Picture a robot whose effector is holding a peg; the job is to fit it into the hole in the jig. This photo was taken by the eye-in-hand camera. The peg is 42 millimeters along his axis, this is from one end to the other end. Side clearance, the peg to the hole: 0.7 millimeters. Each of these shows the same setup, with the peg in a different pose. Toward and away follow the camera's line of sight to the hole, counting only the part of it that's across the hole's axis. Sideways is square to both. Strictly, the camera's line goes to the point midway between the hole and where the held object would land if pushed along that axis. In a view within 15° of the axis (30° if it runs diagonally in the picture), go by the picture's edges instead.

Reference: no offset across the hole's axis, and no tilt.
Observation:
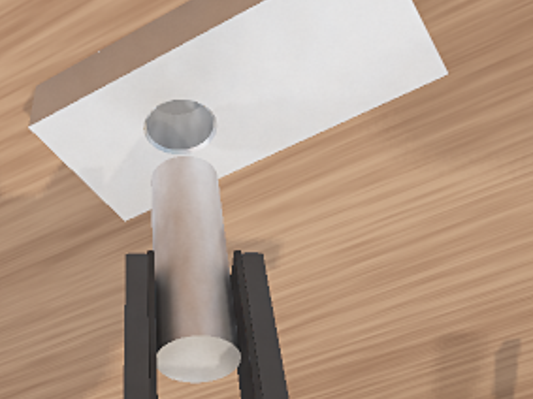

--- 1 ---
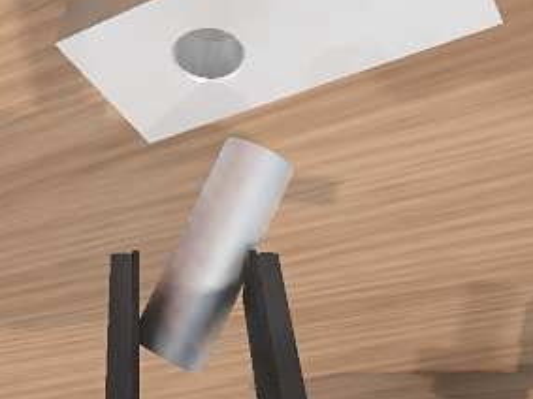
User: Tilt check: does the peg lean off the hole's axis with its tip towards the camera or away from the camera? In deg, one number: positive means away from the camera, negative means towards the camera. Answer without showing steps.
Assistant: -24

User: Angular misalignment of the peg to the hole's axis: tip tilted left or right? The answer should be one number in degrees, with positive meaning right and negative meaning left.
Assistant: 23

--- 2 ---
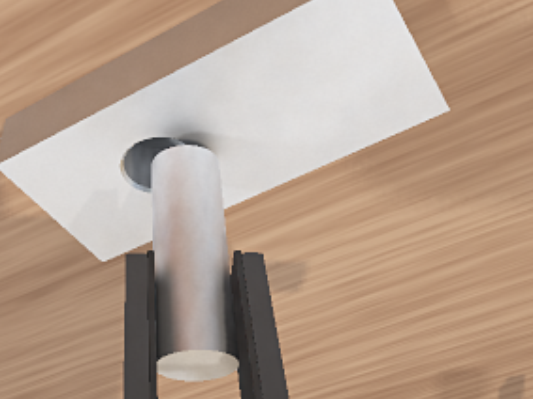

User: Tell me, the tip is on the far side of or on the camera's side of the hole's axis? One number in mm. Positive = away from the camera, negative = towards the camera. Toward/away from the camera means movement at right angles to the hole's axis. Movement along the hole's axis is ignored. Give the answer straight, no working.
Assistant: -3

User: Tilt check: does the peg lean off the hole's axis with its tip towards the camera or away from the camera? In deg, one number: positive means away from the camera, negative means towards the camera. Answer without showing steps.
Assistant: -10

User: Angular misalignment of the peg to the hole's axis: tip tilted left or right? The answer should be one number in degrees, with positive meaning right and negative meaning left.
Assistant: 1

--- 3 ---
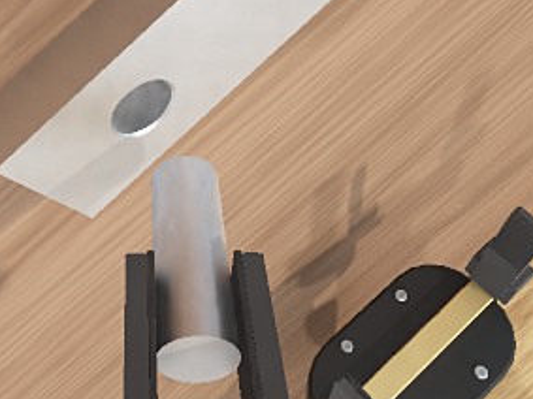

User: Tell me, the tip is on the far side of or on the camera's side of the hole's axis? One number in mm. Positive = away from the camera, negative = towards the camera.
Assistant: 6

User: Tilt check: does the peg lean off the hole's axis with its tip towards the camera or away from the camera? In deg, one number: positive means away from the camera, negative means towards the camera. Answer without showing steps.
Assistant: 22

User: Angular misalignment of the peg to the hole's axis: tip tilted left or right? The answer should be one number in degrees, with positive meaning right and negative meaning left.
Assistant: 24

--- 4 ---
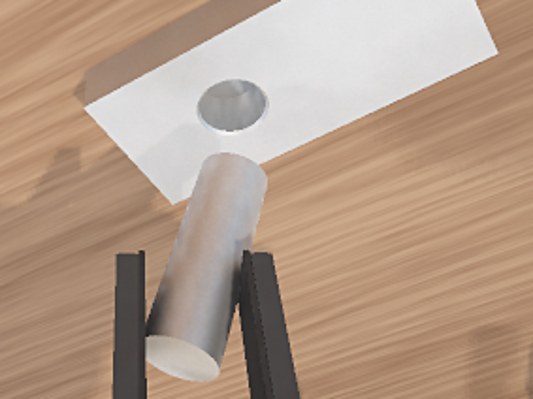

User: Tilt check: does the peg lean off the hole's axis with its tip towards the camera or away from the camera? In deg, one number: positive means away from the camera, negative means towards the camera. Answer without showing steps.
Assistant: -3

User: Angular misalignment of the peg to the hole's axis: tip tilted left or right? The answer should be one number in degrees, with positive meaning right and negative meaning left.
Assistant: 20

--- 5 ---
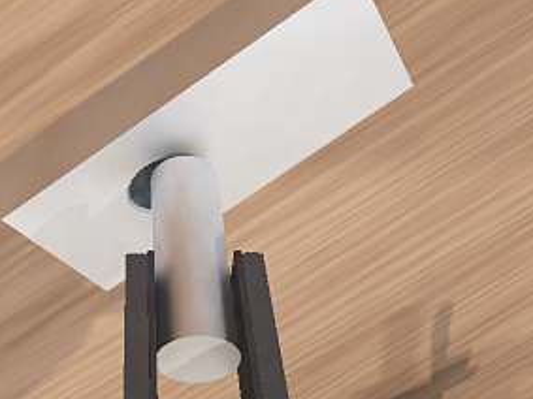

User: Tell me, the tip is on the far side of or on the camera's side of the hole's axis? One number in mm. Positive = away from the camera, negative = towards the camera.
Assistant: -2

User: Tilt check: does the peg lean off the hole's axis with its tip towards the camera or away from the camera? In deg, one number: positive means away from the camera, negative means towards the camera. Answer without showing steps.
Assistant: 6

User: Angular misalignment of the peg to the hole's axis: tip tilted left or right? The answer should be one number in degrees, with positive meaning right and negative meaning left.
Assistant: 15

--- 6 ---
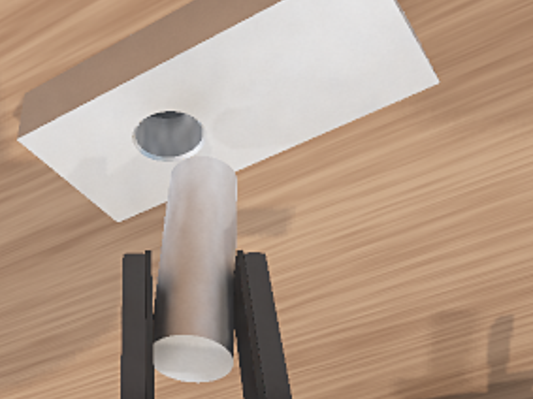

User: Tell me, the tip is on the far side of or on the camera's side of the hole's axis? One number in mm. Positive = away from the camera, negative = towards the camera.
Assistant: -2

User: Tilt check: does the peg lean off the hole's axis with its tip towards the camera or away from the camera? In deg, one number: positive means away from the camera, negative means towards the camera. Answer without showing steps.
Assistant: 5

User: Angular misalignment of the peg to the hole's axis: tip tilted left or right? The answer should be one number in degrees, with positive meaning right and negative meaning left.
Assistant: 7

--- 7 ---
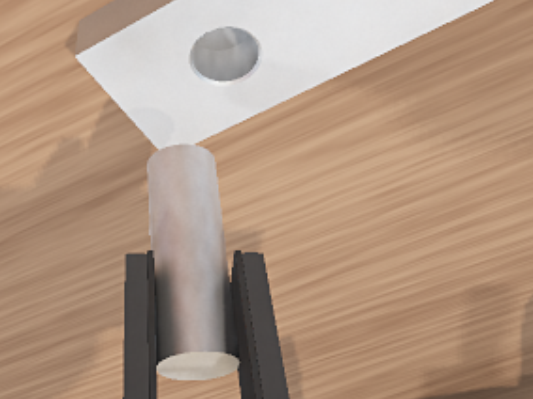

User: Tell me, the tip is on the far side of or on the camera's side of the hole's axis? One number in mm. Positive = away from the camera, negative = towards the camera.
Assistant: 6

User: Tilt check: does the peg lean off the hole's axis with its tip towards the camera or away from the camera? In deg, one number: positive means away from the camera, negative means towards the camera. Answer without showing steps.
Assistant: -11
